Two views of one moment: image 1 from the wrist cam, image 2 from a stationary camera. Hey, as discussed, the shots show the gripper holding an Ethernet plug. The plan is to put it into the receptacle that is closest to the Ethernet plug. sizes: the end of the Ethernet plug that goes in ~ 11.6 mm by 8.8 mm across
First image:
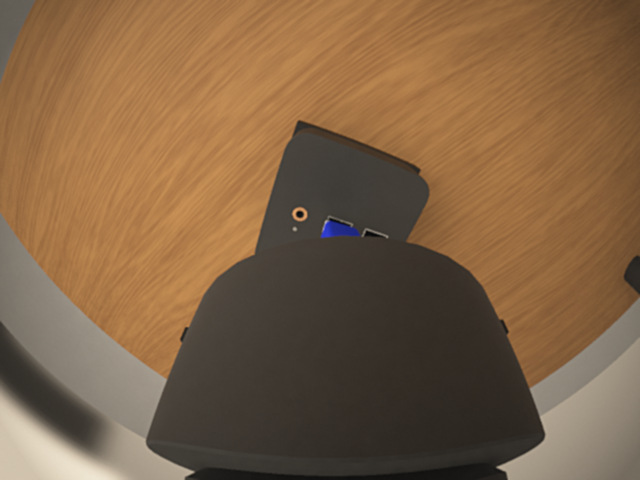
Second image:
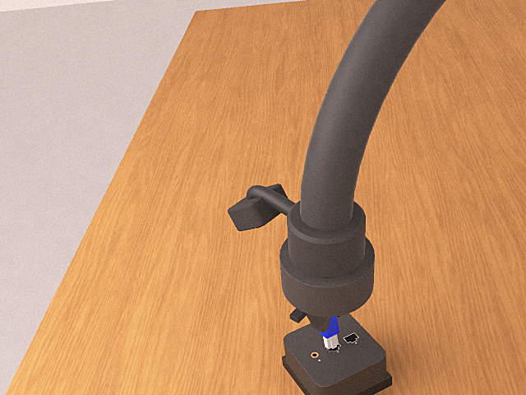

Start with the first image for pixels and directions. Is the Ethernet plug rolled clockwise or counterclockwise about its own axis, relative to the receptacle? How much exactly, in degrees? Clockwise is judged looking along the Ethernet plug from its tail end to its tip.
Counterclockwise, 3°

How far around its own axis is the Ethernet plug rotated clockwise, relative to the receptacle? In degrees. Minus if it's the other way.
-3

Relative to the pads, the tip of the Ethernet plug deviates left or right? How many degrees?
Left, 6°

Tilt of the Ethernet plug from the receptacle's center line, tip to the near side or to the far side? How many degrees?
Far side, 8°

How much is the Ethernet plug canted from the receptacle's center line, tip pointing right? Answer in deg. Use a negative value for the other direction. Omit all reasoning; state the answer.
-4

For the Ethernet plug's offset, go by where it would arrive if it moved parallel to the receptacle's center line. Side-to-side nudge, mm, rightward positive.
2 mm

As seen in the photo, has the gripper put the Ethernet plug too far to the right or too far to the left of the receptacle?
It has put it too far to the left.
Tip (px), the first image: (335, 228)
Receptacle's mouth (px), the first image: (337, 226)
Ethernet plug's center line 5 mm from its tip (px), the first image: (335, 231)
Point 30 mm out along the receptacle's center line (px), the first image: (340, 258)
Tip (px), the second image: (331, 345)
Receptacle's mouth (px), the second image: (333, 346)
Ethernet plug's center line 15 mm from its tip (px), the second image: (329, 332)
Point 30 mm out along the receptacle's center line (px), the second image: (331, 323)
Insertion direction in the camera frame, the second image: [0.12, 0.84, 0.53]
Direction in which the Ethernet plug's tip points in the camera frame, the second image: [0.18, 0.90, 0.40]
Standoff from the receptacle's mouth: 2 mm
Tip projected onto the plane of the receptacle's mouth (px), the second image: (331, 347)
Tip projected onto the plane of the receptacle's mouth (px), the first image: (334, 226)

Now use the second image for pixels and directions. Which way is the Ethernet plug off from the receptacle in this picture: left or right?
left

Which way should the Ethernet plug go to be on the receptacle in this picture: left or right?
right

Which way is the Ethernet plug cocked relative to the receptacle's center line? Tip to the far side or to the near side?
Near side
